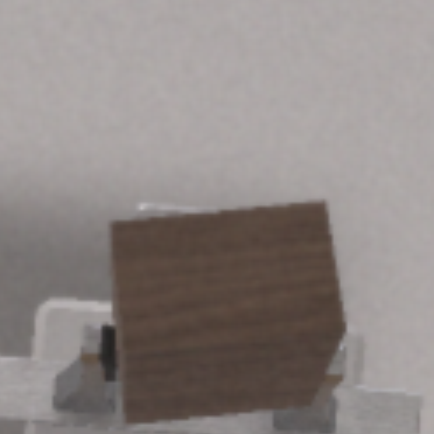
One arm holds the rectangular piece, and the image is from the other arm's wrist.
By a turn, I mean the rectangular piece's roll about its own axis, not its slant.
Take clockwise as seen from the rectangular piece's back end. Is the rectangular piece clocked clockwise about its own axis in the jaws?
yes

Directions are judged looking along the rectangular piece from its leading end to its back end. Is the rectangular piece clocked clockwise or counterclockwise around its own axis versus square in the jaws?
counterclockwise
